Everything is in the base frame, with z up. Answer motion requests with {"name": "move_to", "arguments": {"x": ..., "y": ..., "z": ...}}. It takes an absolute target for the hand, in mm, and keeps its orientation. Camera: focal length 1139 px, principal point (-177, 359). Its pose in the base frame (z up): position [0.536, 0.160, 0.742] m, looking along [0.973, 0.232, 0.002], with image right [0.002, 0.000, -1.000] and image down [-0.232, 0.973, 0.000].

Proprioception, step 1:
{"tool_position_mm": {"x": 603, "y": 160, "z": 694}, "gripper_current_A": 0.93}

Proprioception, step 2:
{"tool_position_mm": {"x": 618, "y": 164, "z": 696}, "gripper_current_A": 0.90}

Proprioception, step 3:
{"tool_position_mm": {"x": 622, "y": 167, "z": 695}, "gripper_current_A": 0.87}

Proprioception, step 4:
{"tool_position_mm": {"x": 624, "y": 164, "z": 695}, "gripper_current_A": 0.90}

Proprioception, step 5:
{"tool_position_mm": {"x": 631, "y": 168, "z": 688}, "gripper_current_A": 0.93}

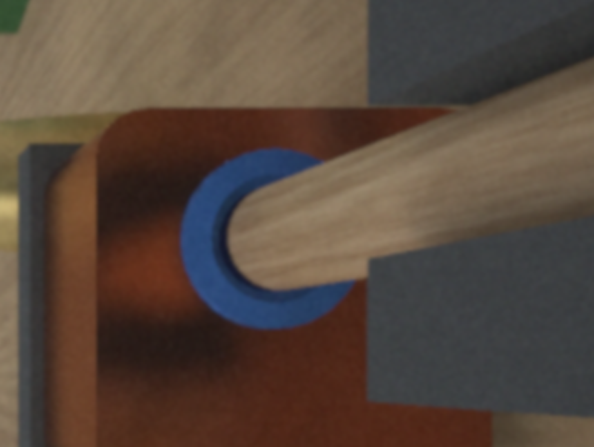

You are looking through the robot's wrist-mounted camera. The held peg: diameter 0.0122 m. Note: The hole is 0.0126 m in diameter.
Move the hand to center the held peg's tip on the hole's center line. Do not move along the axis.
{"name": "move_to", "arguments": {"x": 631, "y": 168, "z": 688}}
